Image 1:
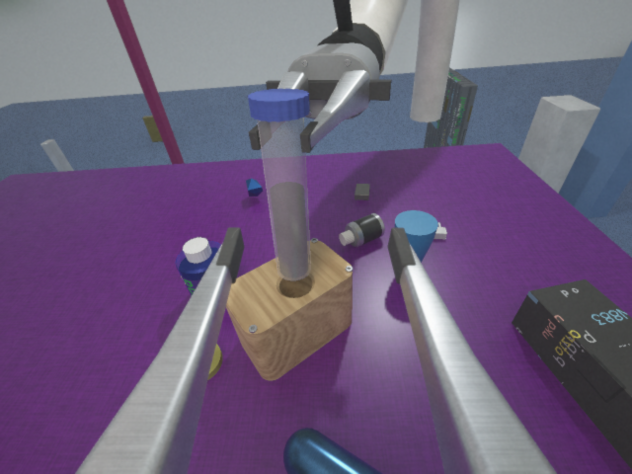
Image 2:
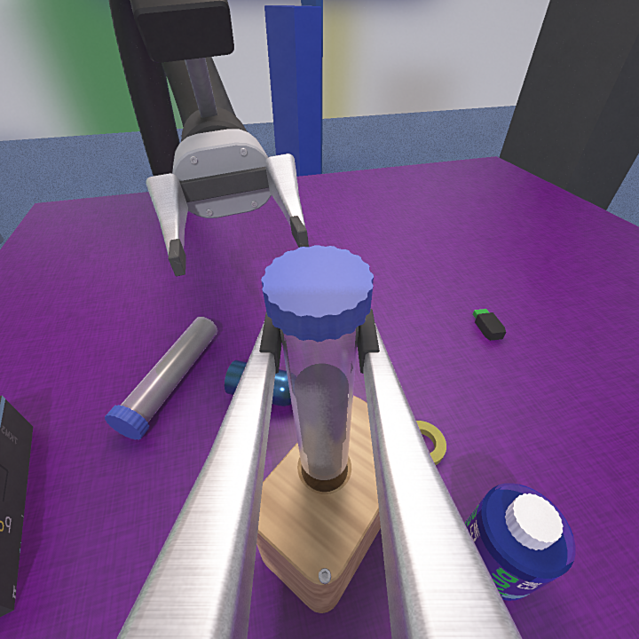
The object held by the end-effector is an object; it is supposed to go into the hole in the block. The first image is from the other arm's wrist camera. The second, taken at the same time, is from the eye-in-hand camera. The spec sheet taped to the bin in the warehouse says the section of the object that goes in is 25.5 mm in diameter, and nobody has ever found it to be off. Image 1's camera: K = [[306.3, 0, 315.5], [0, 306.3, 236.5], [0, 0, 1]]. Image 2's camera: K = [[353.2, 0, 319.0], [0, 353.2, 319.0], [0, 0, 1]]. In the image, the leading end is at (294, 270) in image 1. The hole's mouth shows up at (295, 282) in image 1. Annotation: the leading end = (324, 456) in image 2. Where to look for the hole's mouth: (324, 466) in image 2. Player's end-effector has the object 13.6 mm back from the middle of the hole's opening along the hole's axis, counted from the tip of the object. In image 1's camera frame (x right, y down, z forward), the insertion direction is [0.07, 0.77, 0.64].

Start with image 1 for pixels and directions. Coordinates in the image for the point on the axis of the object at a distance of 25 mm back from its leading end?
(292, 243)

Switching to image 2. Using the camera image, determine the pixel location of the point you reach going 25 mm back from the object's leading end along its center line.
(323, 434)

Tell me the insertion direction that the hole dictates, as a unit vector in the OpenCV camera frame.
[0.00, 0.74, 0.67]

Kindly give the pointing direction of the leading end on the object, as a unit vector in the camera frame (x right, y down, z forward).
[0.03, 0.69, 0.72]

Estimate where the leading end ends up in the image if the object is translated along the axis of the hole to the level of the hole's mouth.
(323, 468)

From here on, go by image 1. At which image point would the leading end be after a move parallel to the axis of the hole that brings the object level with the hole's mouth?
(296, 282)

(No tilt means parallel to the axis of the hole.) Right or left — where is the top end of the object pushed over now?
It is pushed over to the right.

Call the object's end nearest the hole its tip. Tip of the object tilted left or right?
Left

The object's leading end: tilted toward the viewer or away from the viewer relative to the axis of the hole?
Toward

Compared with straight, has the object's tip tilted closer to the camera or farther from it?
Closer to the camera.

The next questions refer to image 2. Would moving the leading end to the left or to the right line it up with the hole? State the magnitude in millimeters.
0 mm
